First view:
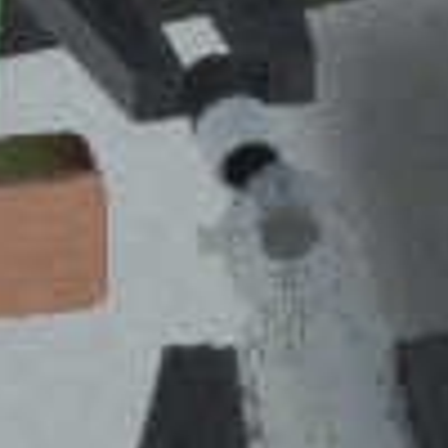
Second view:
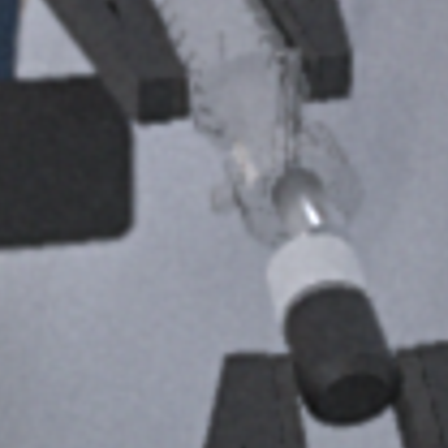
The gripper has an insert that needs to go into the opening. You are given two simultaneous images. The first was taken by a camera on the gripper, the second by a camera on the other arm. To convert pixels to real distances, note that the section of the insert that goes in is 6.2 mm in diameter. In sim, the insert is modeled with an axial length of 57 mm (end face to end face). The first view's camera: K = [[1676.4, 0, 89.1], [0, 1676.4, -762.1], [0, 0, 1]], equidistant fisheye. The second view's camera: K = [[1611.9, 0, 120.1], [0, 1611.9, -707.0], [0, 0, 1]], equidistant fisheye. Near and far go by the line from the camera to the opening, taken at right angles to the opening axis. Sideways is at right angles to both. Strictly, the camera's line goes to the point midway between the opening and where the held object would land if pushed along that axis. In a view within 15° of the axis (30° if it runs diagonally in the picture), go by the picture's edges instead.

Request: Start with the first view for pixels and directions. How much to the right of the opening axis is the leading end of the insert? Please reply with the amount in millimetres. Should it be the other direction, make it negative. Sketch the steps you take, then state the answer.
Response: Tip at (278, 184), opening at (250, 167)
Gap along the axis ≈ 4.6 mm
Pushed straight in, it lands at (270, 165)
Its miss has a component of 18.6 px to the right
Scale that way ≈ 8.67 px/mm
Offset = 18.6 / 8.67 = 2.1 mm
So: 2.1
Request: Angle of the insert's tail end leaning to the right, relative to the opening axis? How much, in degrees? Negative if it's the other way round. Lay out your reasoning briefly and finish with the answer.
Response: Tip at (278, 184)
30 mm back along its center line: (308, 336)
If it were straight, that would be at (342, 323)
The difference has a component of 36.7 px to the left
At about 10.29 px/mm, that's 36.7 / 10.29 = 3.6 mm
Its tail end leans asin(3.6 / 30) = 7° that way, so its tip points to the right
So: -7
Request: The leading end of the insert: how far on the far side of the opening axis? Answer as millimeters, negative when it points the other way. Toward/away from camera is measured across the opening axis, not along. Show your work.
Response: The first view: tip at (278, 184), opening at (250, 167)
The second view: tip at (324, 243), opening at (311, 268)
Let g be the gap along the axis, d the offset away from the first view's camera, and s the offset to the right in the first view
s ≈ 2.1 mm
In the first view it looks 3.1 mm out along the axis: 0.52 g + 0.86 d - 0.01 s = 3.1
In the second view it looks 2.2 mm across the axis (right is positive): 0.6 d + 0.8 s = 2.2
Solving: g = 4.6 mm, d = 0.9 mm
So: 0.9
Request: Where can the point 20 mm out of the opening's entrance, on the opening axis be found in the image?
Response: (287, 252)
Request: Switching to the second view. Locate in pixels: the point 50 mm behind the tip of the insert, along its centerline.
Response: (218, 39)
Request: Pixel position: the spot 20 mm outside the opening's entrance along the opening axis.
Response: (281, 177)
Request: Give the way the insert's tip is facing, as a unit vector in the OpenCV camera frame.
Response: [0.18, 0.05, -0.98]
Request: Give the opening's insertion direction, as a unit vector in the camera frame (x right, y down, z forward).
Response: [0.07, 0.00, -1.00]
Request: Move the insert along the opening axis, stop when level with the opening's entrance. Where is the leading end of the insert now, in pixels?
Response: (332, 265)
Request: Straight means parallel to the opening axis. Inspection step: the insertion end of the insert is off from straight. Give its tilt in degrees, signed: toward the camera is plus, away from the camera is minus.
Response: -4°
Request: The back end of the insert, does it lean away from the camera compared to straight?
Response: No
